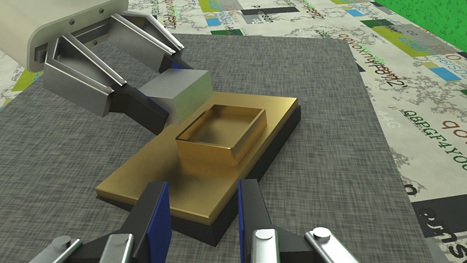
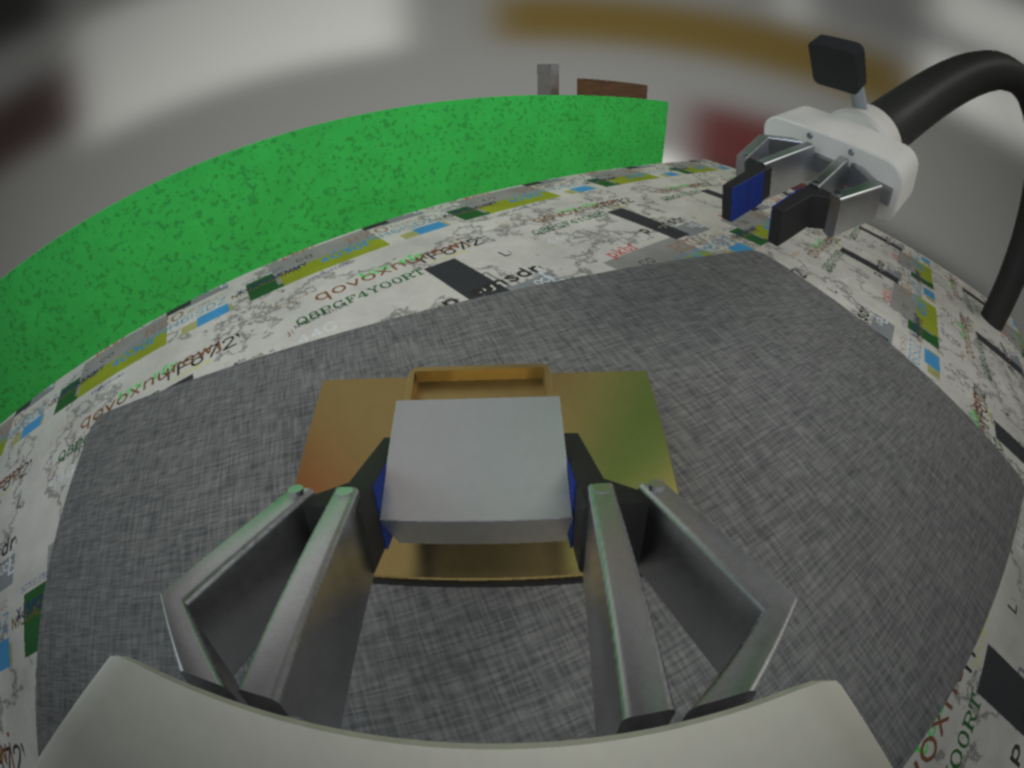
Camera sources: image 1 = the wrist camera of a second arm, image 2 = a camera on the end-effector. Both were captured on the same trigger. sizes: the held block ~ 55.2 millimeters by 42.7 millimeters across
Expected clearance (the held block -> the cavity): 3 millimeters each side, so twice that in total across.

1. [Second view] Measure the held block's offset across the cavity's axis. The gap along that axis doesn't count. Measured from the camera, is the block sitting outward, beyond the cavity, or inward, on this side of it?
Inward
